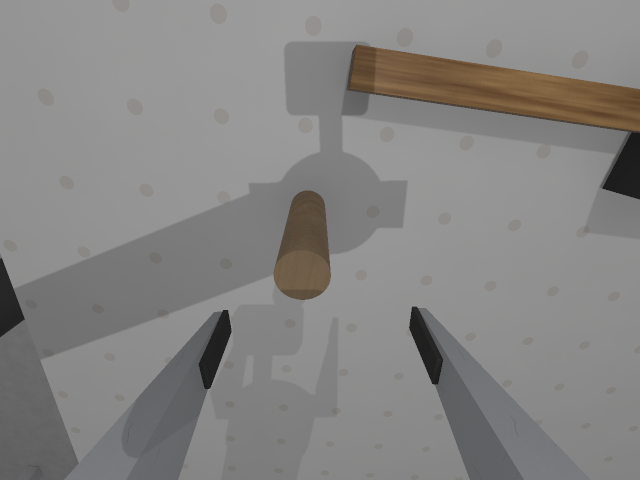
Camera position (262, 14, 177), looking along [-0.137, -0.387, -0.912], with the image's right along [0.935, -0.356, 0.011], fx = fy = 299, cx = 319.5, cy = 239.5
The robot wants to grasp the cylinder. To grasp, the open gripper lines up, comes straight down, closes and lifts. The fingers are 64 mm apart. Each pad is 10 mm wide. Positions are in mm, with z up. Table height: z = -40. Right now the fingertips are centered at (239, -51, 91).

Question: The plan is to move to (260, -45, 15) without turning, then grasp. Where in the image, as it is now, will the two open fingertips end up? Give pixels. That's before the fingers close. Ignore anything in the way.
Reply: (293, 213) and (405, 211)

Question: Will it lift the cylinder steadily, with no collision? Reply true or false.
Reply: false

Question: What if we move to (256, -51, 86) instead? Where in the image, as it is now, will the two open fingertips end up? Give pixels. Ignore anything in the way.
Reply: (277, 296) and (453, 293)

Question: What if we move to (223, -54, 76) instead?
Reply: (210, 311) and (365, 308)

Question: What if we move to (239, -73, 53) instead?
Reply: (270, 301) and (398, 298)

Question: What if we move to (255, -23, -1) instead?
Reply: (273, 174) and (380, 172)

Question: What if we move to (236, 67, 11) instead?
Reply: (146, 6) and (289, 4)

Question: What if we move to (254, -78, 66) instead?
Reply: (301, 317) and (439, 314)

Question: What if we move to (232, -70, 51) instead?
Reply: (257, 298) and (384, 296)

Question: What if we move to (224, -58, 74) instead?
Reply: (218, 315) and (368, 312)
